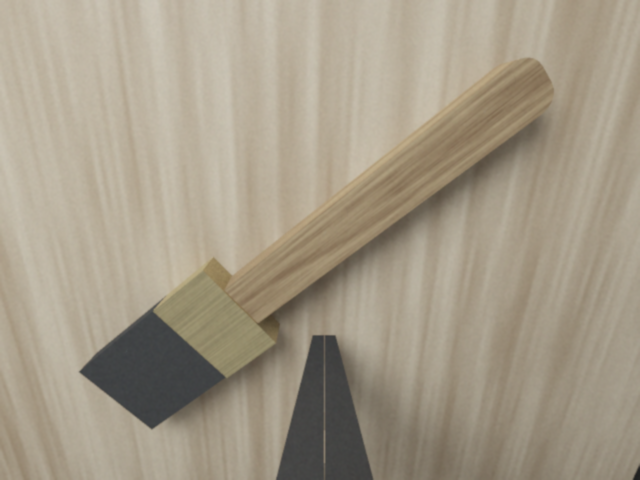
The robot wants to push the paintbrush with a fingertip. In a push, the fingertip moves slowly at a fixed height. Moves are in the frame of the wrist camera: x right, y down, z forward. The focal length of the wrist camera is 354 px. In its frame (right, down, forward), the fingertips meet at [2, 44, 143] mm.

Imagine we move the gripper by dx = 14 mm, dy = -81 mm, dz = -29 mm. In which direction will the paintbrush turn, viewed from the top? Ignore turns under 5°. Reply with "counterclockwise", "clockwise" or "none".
counterclockwise

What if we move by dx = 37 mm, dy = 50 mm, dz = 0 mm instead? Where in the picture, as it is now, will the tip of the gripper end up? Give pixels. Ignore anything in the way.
[416, 473]
